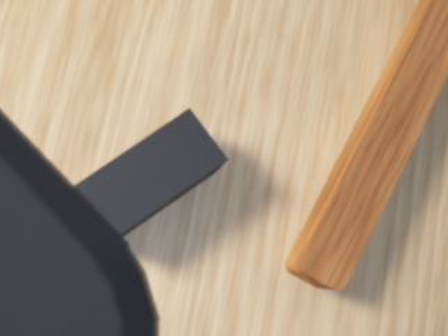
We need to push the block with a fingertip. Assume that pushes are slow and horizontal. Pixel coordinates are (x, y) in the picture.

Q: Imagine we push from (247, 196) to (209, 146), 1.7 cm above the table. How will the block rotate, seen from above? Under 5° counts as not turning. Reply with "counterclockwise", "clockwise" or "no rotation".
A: counterclockwise
